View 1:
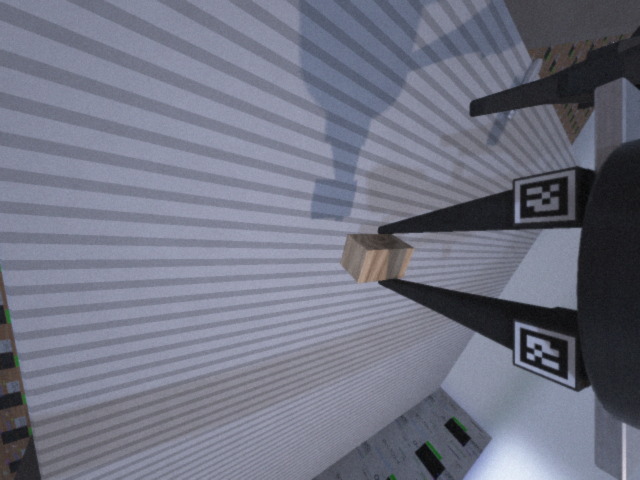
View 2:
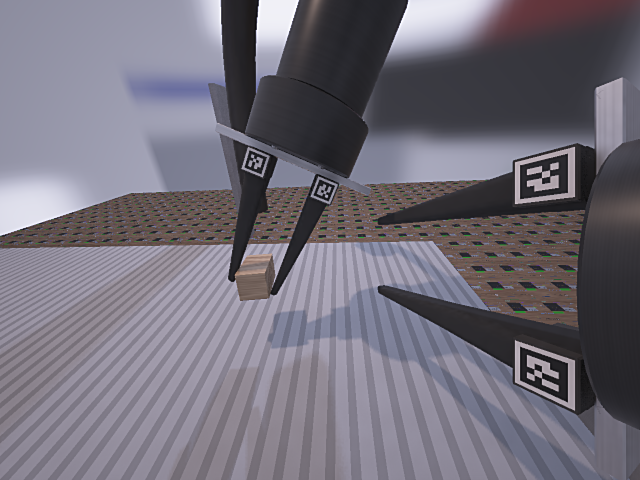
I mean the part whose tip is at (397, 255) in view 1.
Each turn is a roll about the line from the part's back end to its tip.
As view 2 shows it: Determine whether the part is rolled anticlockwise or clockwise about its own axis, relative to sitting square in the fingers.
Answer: anticlockwise
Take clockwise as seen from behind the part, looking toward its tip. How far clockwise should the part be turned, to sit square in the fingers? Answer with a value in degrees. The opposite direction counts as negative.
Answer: -25.6
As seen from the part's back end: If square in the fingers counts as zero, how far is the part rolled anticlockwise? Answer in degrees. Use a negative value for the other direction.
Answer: -25.6
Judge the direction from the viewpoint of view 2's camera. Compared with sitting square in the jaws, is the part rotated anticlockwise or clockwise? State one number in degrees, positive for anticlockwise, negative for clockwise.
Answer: 25.6
